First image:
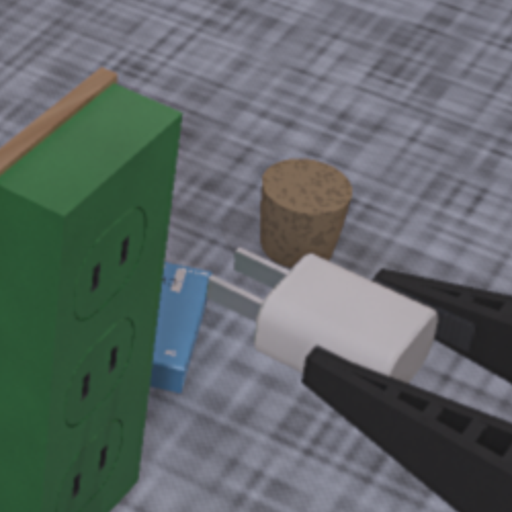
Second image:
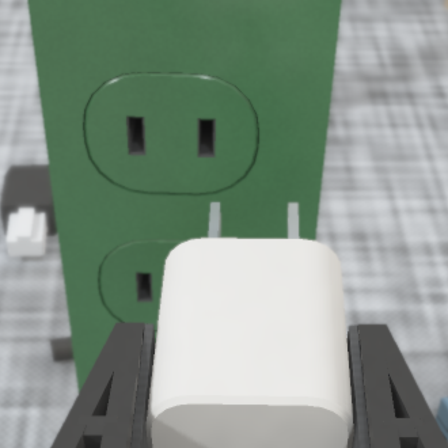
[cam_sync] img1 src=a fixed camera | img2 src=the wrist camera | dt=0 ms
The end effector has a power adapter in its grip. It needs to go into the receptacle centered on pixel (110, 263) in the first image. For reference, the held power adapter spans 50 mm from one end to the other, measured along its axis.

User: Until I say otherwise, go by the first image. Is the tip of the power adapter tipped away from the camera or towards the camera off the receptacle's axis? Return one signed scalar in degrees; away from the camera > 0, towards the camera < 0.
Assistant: 0.8
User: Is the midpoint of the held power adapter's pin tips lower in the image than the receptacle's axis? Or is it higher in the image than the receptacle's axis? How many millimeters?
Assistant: higher, 10 mm
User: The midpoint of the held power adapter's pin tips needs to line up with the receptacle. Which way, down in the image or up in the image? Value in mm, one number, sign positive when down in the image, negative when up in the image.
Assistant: 10
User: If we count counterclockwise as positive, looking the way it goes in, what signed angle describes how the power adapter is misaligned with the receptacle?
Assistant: 1.9°
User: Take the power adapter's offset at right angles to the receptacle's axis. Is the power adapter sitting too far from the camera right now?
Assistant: Yes
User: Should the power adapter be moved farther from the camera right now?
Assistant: No
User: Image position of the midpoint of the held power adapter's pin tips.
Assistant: [221, 271]
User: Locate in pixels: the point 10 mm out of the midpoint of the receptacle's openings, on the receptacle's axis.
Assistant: [145, 281]
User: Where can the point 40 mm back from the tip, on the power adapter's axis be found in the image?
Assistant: [371, 343]
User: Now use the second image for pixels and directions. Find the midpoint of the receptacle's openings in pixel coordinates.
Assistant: [171, 137]
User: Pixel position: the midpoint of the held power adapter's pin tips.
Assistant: [254, 216]
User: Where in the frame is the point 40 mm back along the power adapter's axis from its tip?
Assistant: [250, 392]
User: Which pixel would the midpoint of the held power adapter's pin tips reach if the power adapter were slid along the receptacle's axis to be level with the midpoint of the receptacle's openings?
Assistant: [254, 142]
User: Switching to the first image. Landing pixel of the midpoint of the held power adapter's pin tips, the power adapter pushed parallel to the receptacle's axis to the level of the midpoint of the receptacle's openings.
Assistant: [143, 234]
